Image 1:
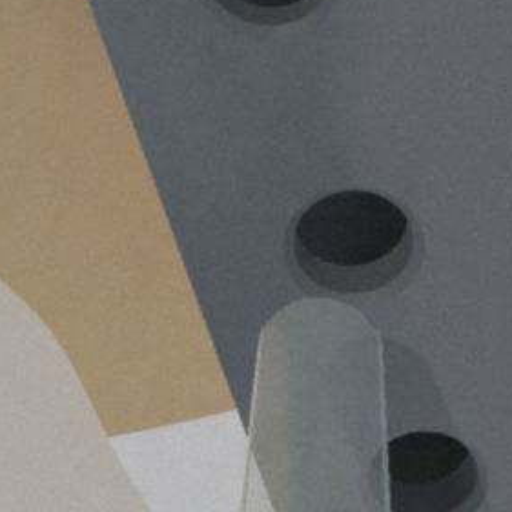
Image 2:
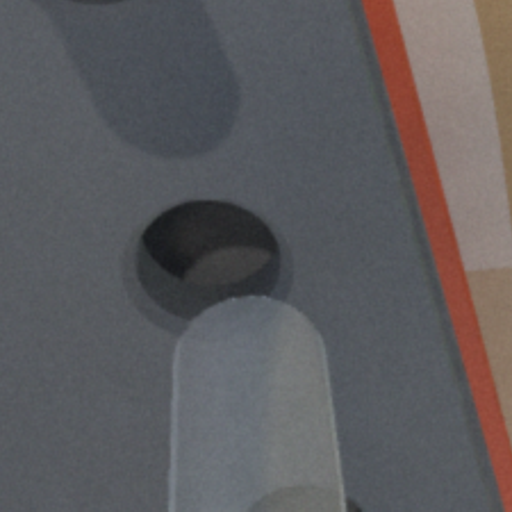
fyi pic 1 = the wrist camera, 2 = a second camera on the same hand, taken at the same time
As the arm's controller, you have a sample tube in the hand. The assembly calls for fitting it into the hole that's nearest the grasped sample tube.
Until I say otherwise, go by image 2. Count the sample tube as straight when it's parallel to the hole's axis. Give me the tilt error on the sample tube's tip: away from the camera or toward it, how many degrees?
Away from the camera, 2°
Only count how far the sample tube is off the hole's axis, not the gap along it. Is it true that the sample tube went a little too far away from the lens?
No
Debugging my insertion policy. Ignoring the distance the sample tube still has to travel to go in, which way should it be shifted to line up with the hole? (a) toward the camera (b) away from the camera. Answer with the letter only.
b
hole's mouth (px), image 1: (353, 248)
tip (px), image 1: (320, 343)
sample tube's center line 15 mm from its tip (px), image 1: (317, 449)
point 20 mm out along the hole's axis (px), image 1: (364, 359)
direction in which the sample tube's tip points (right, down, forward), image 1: [0.05, -0.35, 0.93]
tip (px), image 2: (249, 353)
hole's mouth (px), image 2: (207, 270)
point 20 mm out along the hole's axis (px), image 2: (197, 419)
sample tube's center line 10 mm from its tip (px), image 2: (253, 436)
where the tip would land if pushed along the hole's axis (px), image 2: (251, 251)
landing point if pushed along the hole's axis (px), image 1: (317, 264)
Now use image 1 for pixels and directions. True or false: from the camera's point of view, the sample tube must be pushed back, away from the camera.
False
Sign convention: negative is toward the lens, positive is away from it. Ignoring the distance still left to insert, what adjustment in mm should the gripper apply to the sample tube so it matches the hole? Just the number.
-2
